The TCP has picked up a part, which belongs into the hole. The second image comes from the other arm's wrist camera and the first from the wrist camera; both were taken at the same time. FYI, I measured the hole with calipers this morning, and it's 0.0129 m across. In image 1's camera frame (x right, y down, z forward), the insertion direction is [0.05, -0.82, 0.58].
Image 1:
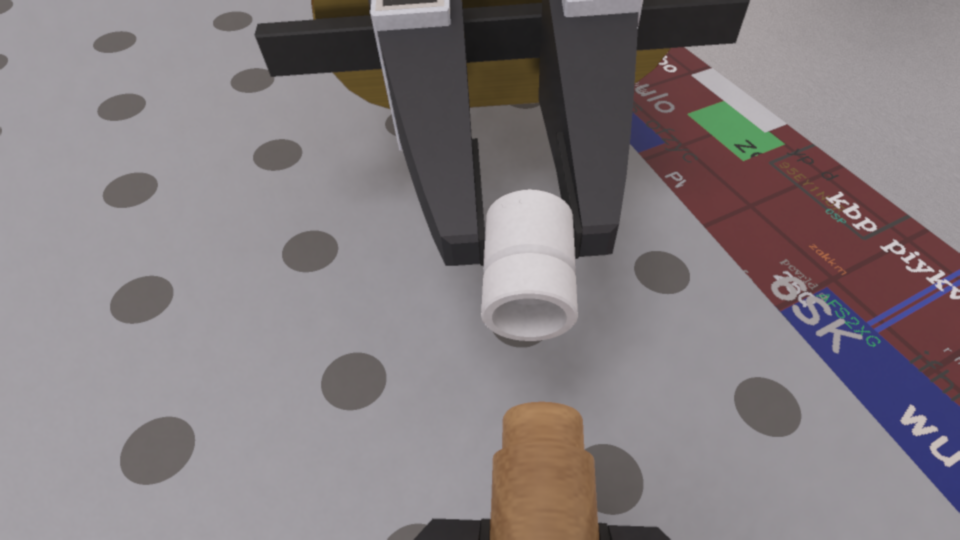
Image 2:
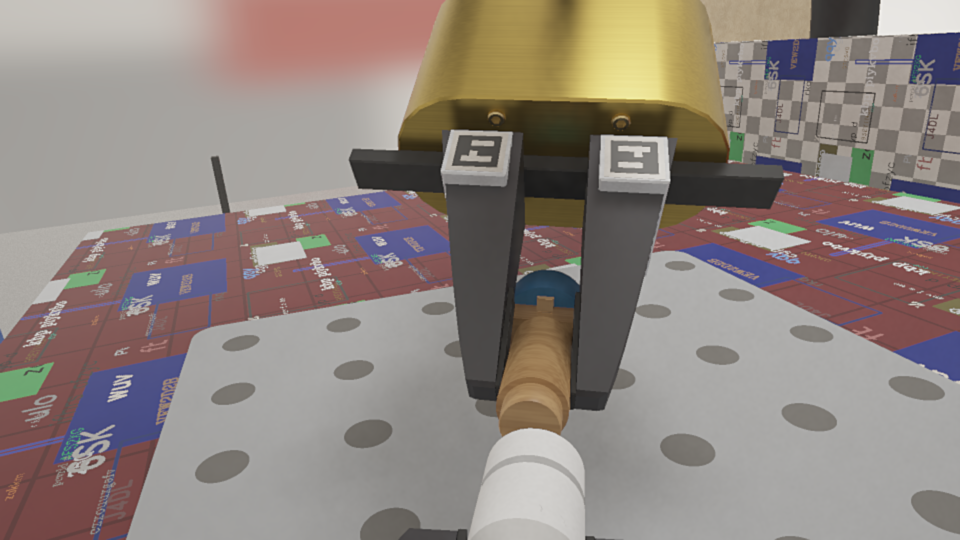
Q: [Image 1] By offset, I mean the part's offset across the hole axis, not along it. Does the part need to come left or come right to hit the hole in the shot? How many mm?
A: Left, 2 mm
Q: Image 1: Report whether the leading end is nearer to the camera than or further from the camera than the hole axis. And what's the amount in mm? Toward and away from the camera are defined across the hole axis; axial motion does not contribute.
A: Further, 2 mm
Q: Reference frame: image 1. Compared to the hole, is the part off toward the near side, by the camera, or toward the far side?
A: Toward the far side, 2 mm.
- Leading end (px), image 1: (542, 416)
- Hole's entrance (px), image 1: (529, 318)
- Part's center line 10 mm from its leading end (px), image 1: (543, 480)
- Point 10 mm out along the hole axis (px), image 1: (529, 371)
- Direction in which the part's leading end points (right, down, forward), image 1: [0.05, -0.82, 0.58]
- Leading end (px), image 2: (529, 427)
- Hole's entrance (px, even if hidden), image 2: (535, 470)
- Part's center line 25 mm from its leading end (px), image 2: (537, 371)
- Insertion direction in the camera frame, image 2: [-0.15, 0.29, -0.94]
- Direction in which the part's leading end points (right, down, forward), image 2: [-0.15, 0.29, -0.94]
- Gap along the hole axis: 17 mm
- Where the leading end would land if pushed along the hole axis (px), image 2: (521, 480)
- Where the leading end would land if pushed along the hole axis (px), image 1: (541, 325)
